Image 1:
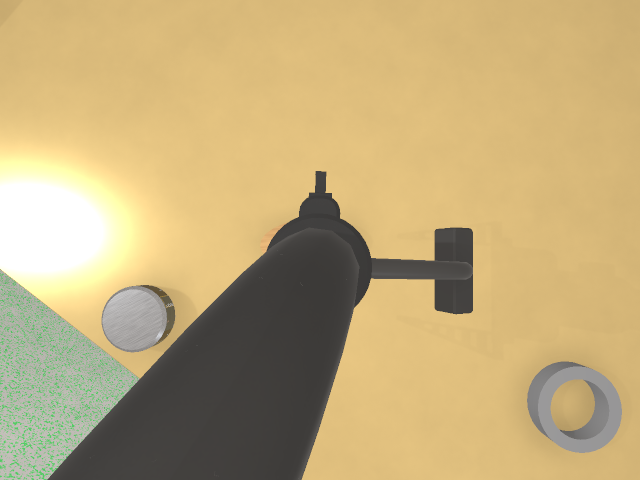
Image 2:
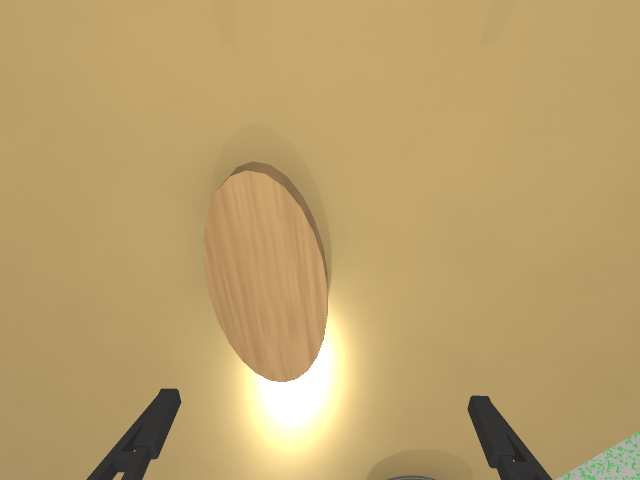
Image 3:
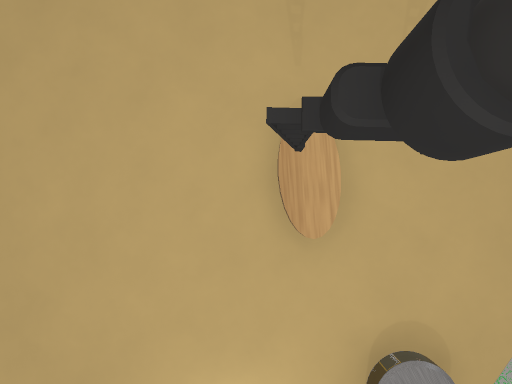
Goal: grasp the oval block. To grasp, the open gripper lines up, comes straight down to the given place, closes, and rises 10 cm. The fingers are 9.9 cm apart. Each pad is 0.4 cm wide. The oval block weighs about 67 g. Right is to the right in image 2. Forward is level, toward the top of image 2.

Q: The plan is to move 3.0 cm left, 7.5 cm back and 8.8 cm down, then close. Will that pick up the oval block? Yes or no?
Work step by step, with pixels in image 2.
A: Open fingertips: (202, 363) and (355, 367)
Their height above the table: 0.7 cm
Way in: clear.
The fingers overlap it by 0.8 cm from their tips.
They meet a corner or a slope.
That's too steep for friction to hold.
Answer: No

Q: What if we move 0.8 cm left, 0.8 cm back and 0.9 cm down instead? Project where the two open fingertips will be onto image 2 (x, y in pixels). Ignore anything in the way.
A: (170, 391) and (434, 397)

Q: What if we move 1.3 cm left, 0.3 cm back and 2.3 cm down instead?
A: (169, 352) and (414, 357)
